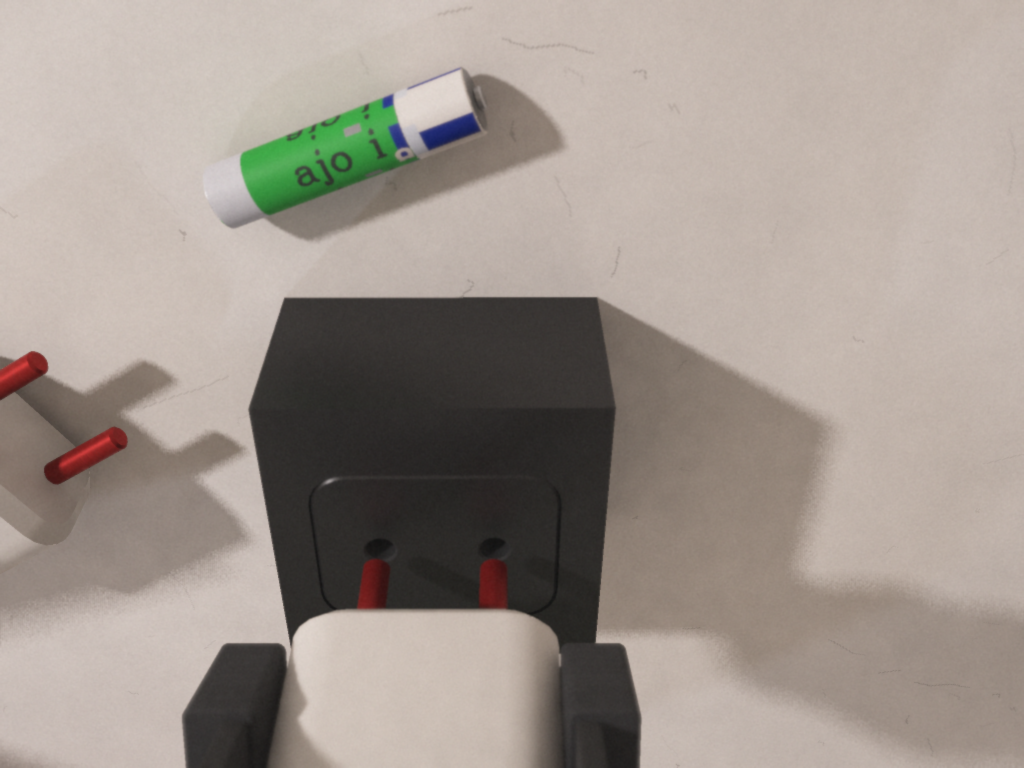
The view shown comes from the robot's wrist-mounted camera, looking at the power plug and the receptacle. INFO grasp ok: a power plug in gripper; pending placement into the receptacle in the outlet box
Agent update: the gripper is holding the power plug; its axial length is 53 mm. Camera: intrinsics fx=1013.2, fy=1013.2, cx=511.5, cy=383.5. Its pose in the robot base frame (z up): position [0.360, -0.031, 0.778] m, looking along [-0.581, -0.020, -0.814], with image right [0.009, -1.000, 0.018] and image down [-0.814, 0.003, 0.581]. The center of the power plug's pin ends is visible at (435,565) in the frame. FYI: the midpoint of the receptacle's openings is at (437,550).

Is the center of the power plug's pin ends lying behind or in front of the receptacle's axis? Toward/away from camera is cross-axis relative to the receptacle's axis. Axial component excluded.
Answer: In front
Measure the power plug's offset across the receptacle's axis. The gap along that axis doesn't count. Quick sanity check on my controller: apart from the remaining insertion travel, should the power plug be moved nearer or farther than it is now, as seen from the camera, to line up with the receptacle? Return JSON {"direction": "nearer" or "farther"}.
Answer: {"direction": "farther"}
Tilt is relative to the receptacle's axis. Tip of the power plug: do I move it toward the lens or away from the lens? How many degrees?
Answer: Away from the lens, 2.9°
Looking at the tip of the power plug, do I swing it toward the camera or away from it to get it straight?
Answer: Away
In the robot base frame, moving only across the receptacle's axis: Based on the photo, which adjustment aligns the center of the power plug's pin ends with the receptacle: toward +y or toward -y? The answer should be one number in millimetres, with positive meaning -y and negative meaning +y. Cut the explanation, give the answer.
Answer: 0
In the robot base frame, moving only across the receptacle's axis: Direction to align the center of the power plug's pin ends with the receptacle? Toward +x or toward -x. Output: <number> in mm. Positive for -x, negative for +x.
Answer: 1
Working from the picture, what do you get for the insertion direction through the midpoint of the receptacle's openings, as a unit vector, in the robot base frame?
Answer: [0.00, 0.00, -1.00]
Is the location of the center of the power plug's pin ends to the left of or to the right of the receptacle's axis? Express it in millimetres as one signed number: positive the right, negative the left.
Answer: 0
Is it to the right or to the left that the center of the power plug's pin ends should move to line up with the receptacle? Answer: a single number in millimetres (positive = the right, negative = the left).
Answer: 0
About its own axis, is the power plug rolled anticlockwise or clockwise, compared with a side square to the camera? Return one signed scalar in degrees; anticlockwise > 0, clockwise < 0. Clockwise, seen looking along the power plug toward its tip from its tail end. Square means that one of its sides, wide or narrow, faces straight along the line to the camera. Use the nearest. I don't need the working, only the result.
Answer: 5.7
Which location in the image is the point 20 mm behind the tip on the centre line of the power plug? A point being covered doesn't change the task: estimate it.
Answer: (427,669)
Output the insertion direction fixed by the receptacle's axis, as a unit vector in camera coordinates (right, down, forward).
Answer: [-0.02, -0.58, 0.81]
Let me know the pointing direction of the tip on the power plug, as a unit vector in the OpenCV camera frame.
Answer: [0.00, -0.62, 0.78]
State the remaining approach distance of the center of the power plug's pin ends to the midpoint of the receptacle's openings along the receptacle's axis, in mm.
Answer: 5 mm
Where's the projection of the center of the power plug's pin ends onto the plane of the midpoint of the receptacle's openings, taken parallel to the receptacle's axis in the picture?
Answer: (436,545)
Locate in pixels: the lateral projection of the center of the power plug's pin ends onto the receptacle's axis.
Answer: (436,570)
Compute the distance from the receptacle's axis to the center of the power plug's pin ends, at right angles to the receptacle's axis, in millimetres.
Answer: 1
